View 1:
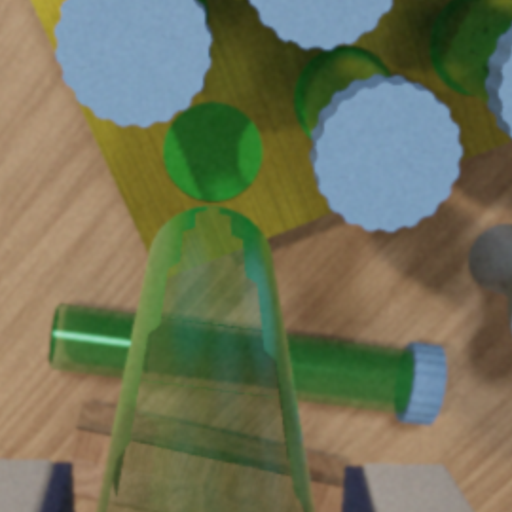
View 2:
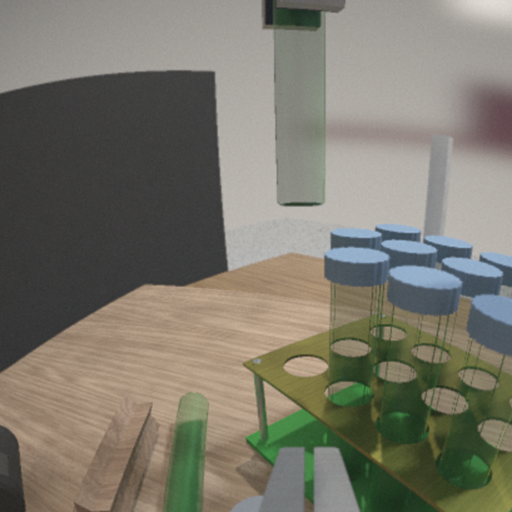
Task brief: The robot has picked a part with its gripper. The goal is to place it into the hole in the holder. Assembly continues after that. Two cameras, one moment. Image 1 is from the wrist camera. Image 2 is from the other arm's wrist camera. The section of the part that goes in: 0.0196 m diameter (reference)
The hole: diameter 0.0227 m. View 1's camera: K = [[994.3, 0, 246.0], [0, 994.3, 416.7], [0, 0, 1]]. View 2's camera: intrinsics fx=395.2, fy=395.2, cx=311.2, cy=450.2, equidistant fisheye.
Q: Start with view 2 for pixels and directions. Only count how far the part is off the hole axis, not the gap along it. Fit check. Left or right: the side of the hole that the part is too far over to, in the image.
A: Left
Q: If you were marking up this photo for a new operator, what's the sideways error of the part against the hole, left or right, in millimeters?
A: Left, 1.0 mm
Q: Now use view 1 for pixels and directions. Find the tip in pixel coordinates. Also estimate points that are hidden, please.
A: (210, 266)
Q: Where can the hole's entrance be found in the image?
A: (212, 153)
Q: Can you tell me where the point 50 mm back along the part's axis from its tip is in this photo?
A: (208, 405)
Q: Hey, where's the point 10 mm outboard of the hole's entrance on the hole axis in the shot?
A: (212, 162)
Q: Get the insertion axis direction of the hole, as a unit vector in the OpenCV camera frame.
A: [-0.03, -0.44, 0.90]
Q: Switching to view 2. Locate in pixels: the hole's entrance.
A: (305, 364)
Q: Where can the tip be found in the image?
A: (301, 204)
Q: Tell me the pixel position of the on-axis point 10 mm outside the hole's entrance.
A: (305, 347)
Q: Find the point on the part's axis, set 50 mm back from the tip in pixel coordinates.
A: (300, 90)
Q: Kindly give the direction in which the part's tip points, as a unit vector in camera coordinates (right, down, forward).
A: [0.00, 0.74, 0.68]
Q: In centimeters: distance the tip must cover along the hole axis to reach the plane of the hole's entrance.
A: 7.97 cm
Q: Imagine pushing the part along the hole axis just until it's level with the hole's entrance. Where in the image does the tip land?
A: (303, 365)
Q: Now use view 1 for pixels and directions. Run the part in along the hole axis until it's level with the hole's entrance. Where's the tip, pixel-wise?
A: (212, 158)
